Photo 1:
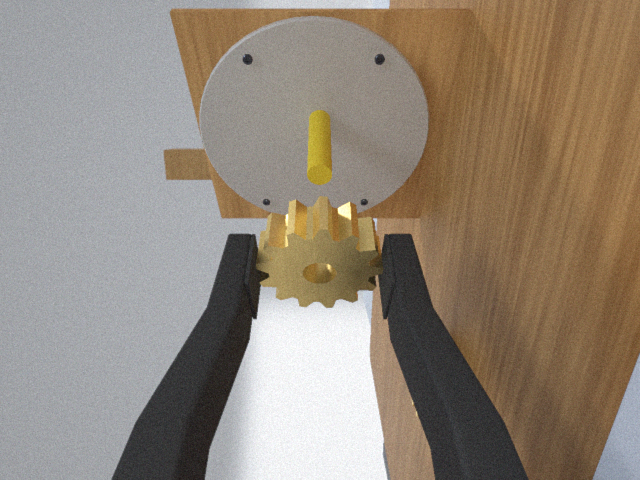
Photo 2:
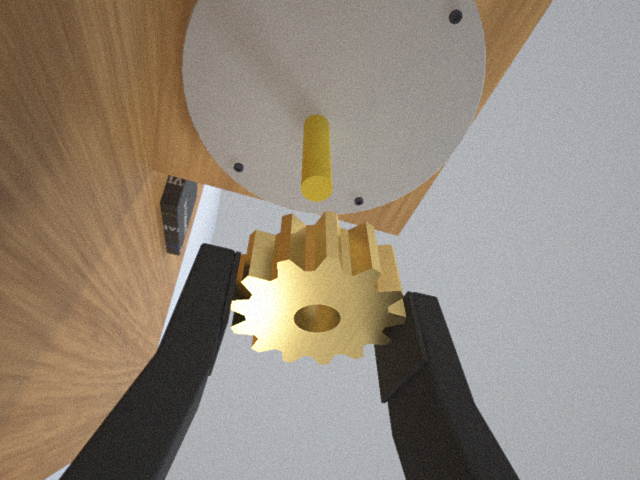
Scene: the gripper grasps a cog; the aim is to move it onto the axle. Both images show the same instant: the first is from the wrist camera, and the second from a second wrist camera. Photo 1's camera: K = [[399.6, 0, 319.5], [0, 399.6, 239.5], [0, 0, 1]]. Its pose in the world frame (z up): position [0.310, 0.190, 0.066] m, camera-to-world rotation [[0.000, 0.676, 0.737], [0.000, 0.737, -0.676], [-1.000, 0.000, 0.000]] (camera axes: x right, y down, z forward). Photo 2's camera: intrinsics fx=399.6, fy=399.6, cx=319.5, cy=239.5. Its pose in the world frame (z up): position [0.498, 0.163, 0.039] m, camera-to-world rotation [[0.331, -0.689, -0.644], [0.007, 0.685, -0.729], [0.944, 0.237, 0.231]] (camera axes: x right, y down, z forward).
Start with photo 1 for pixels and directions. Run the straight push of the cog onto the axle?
Yes. It's lined up and straight, so push it straight on.
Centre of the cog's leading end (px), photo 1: (319, 240)
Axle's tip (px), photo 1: (319, 175)
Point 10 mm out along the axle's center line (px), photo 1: (319, 189)
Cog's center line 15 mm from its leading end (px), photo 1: (319, 272)
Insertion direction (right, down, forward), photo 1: [0.00, -0.74, 0.68]
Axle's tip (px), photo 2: (316, 189)
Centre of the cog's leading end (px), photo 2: (316, 272)
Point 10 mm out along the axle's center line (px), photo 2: (316, 207)
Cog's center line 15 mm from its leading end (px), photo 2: (317, 317)
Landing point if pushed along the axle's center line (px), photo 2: (316, 189)
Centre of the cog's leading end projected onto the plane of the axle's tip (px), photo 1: (319, 175)

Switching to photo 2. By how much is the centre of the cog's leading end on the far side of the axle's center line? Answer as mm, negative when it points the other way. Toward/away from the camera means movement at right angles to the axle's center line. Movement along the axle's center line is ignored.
0
